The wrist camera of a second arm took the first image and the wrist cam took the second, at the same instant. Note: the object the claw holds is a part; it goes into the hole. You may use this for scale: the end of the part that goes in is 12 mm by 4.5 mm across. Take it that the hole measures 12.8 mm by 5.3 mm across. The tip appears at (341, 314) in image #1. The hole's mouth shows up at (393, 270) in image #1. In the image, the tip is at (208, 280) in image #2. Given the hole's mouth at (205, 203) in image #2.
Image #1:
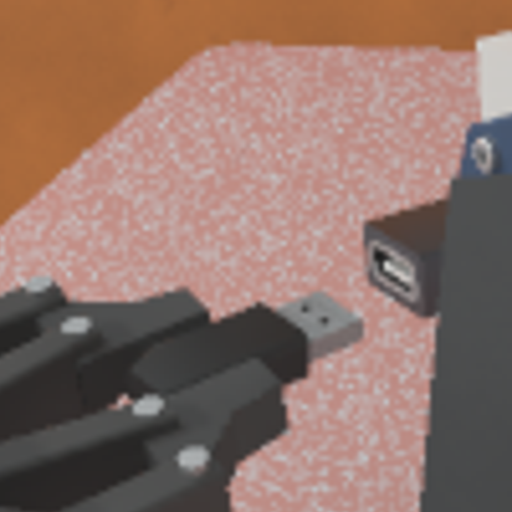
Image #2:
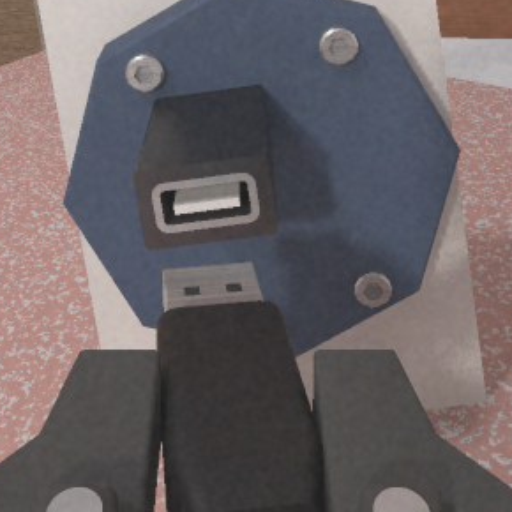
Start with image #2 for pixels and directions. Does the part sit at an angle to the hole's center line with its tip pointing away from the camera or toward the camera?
Away
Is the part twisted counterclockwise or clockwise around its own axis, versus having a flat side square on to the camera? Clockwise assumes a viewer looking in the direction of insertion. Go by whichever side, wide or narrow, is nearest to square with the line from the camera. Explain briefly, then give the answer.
Across its tip, its midline runs from (162, 284) to (253, 276)
Square to the camera, that would run from (163, 291) to (252, 270)
So it's rolled about 9° clockwise
Final answer: Clockwise
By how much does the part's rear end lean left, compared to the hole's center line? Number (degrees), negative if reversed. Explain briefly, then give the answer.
Tip at (208, 280)
30 mm back along its center line: (240, 456)
If it were straight, that would be at (194, 463)
The difference has a component of 46.0 px right
At about 10.32 px/mm, that's 46.0 / 10.32 = 4.5 mm
Its rear end leans asin(4.5 / 30) = 9° that way, so its tip points left
Final answer: -9
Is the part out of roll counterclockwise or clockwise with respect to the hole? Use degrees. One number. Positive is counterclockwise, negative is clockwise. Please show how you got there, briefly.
Across its tip, its midline runs from (162, 284) to (253, 276)
Matched to the hole, that would run from (163, 290) to (252, 270)
So it's rolled about 8° clockwise
Final answer: -8
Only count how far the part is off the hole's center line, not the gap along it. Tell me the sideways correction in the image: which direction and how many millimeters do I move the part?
Left, 1.3 mm
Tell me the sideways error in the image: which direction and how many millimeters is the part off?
Right, 1.3 mm
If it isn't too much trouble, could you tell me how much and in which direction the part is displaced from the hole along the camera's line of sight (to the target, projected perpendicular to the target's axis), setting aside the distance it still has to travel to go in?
5.0 mm away from the camera
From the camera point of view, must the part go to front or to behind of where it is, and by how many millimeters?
To front, 5.0 mm
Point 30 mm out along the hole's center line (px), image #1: (238, 319)
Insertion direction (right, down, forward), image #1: [0.83, -0.27, 0.49]
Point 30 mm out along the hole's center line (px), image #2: (192, 340)
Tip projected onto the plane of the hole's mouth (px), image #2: (211, 236)
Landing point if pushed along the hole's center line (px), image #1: (395, 296)
